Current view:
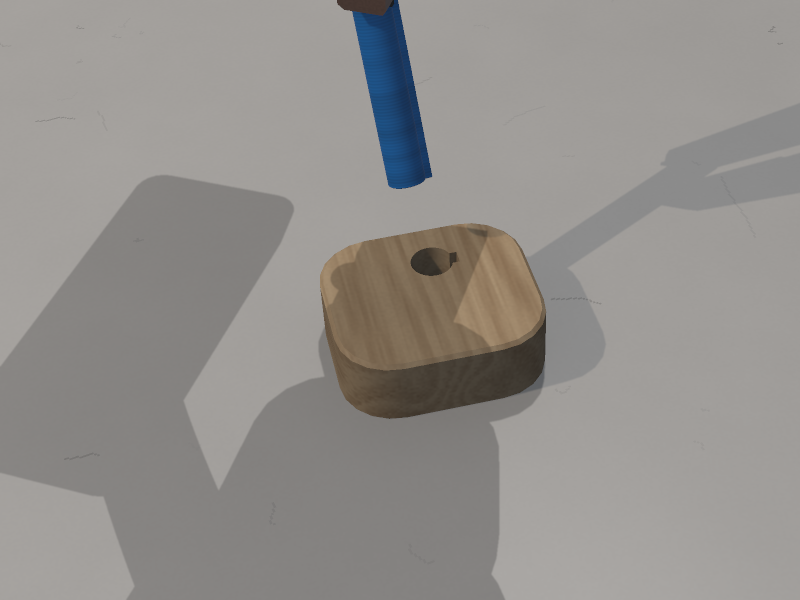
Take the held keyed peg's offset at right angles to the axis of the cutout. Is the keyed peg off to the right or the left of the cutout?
It's off to the left.
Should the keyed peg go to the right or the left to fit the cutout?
It should go to the right.
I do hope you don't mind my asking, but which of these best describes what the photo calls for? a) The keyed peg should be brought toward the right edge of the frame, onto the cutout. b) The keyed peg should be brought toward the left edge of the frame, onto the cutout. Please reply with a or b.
a
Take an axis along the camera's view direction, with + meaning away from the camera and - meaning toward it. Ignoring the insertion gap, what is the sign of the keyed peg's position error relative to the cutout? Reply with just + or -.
+
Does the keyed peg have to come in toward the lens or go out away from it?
in
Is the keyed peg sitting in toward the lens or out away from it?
out
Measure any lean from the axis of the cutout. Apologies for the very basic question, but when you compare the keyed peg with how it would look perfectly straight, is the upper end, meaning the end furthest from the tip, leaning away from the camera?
Yes
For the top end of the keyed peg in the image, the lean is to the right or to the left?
left
